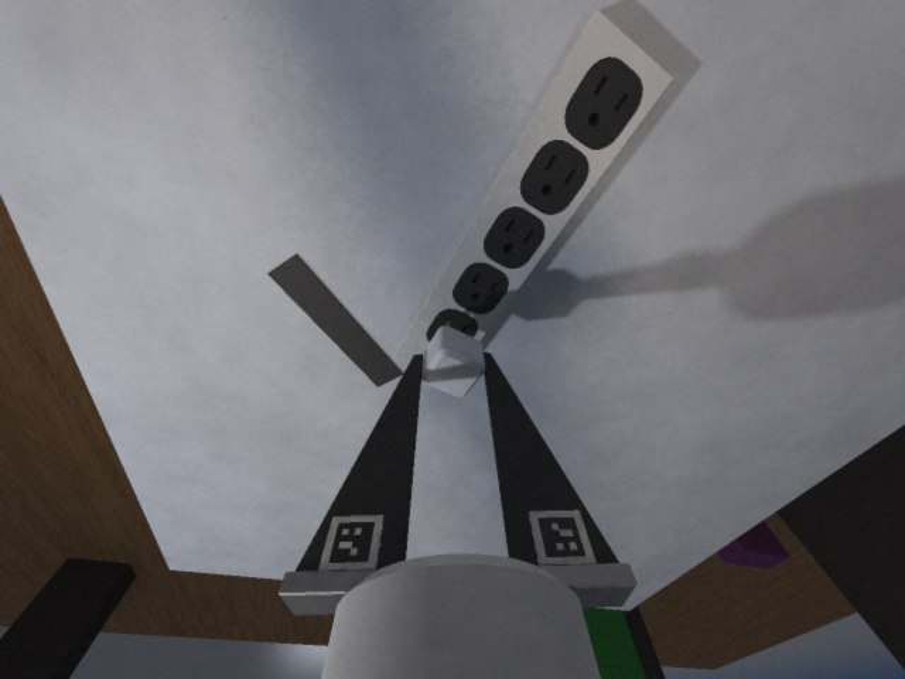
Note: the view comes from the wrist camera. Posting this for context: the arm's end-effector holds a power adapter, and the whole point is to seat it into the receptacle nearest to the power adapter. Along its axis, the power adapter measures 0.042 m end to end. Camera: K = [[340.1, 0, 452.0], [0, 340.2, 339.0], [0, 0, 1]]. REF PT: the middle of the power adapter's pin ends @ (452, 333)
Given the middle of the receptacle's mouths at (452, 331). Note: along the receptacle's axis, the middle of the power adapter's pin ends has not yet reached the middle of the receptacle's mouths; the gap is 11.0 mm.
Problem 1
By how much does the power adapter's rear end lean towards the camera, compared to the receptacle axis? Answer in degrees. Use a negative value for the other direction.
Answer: 0
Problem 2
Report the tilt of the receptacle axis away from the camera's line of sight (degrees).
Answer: 33°
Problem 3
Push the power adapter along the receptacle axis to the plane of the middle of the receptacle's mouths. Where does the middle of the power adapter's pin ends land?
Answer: (451, 324)
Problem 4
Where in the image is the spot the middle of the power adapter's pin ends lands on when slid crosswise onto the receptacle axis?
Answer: (452, 341)
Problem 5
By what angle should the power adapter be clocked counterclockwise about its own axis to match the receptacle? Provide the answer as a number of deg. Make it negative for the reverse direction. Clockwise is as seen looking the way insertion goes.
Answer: 0
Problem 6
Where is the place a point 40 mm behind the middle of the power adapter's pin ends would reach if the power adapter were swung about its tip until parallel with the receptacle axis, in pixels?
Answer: (453, 374)
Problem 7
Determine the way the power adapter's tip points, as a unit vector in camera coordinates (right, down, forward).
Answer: [-0.01, -0.56, 0.83]
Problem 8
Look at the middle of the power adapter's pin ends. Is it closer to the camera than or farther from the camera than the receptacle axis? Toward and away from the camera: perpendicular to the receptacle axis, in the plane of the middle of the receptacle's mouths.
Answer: Closer
